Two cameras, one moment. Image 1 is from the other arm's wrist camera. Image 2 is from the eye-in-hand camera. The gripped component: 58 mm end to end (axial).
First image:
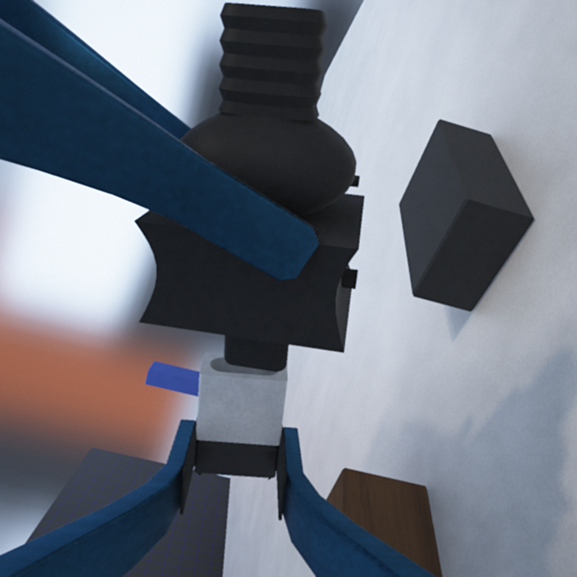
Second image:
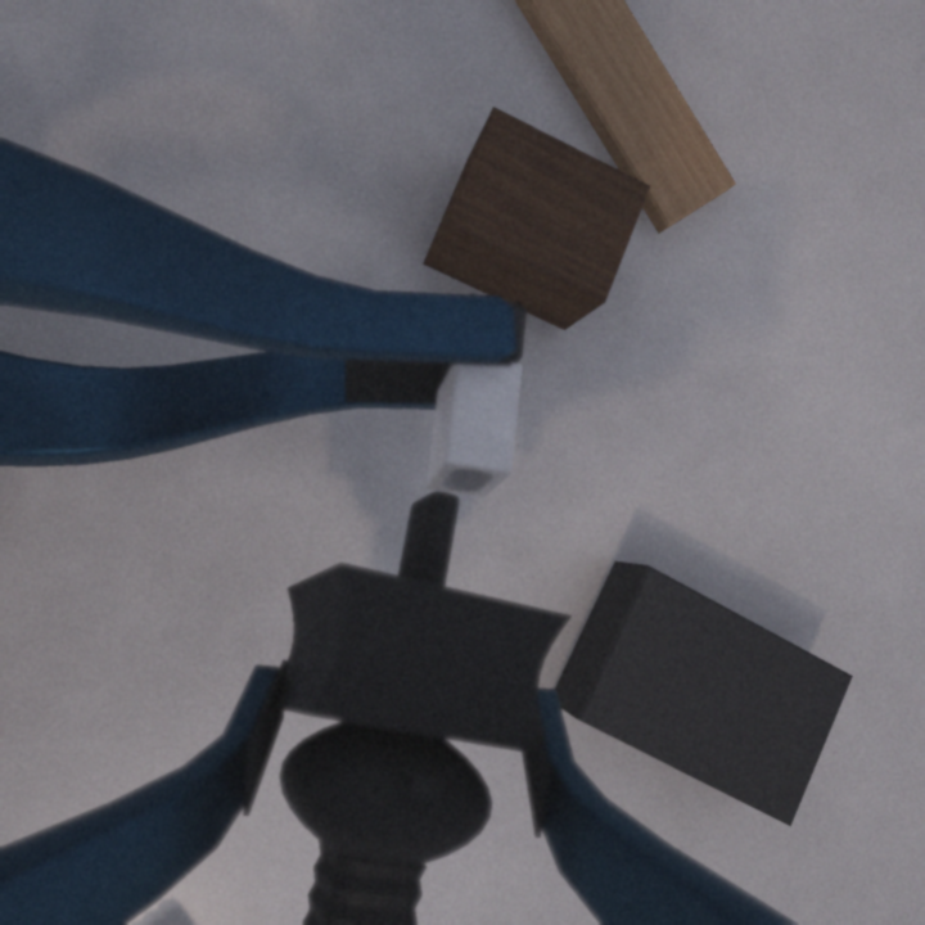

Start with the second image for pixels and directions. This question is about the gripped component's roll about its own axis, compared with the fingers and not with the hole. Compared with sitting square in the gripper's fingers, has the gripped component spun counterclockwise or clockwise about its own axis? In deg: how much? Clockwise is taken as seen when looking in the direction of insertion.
18° clockwise
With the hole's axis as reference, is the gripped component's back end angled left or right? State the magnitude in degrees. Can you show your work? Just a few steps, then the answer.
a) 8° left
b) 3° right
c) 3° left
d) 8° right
Tip at (435, 501)
50 mm back along its center line: (362, 903)
If it were straight, that would be at (388, 902)
The difference has a component of 25.2 px left
At about 8.35 px/mm, that's 25.2 / 8.35 = 3.0 mm
Its back end leans asin(3.0 / 50) = 3° that way, so its tip points right
Final answer: c
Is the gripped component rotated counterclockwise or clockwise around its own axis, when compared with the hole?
Clockwise
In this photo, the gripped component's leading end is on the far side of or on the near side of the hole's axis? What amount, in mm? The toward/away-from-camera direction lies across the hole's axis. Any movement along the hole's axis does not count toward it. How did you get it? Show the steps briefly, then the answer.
The second image: tip at (435, 501), hole at (466, 480)
The first image: tip at (255, 362), hole at (244, 366)
Let g be the gap along the axis, d the offset away from the second image's camera, and s the offset to the right in the second image
s ≈ -3.9 mm
In the second image it looks 3.2 mm out along the axis: 0.97 g + 0.23 d = 3.2
In the first image it looks 1.9 mm across the axis (right is positive): 0.99 d - 0.16 s = 1.9
Solving: g = 3.0 mm, d = 1.3 mm
Final answer: 1.3 mm to the far side
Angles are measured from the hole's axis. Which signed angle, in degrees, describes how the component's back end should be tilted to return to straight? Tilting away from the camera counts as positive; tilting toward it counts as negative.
+3°
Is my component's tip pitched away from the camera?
Yes.
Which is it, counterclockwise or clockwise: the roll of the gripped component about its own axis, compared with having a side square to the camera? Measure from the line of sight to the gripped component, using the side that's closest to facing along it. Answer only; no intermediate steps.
Clockwise
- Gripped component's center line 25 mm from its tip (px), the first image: (262, 235)
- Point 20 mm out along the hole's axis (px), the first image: (253, 269)
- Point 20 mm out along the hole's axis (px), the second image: (450, 630)
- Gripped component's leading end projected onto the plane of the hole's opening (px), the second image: (437, 479)
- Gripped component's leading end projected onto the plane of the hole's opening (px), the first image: (253, 377)
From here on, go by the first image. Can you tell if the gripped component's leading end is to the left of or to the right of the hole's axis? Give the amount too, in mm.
1.9 mm right
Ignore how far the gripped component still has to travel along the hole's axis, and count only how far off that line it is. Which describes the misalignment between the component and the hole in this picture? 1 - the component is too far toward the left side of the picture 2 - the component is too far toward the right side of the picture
2
